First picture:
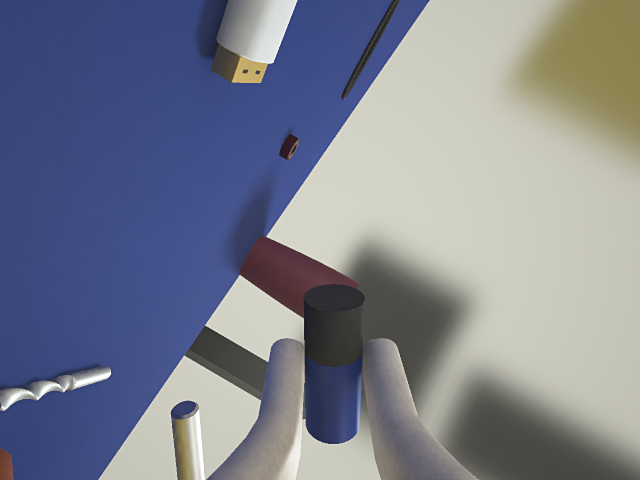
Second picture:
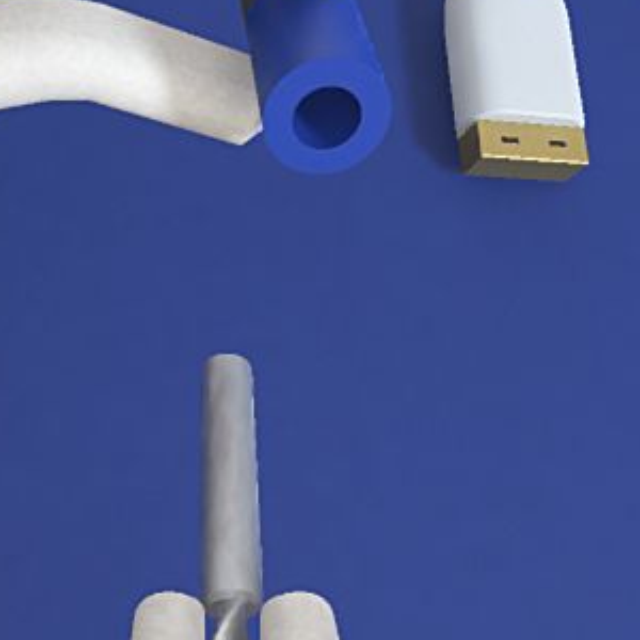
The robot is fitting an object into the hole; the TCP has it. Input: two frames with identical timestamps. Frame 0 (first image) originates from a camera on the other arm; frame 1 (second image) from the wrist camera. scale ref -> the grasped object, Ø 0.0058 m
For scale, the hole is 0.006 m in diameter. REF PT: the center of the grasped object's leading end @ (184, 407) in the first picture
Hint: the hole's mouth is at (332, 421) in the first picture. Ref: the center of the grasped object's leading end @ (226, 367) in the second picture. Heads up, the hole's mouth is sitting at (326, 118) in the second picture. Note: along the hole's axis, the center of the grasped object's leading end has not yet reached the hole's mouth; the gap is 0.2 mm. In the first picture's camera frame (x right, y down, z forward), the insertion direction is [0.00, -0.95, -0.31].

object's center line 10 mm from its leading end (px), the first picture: (188, 445)
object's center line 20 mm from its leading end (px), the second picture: (229, 517)
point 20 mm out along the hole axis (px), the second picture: (367, 271)
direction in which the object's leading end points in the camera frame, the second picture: [-0.01, -0.75, 0.66]
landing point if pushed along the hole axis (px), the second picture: (226, 366)
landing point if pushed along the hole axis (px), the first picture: (184, 407)
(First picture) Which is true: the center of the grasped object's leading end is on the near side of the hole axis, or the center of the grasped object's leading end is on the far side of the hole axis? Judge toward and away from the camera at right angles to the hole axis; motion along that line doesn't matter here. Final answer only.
far side
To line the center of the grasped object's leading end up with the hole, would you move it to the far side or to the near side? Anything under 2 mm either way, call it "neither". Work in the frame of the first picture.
near side
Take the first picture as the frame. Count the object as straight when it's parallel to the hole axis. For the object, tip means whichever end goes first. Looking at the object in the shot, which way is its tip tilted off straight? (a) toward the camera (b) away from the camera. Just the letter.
b
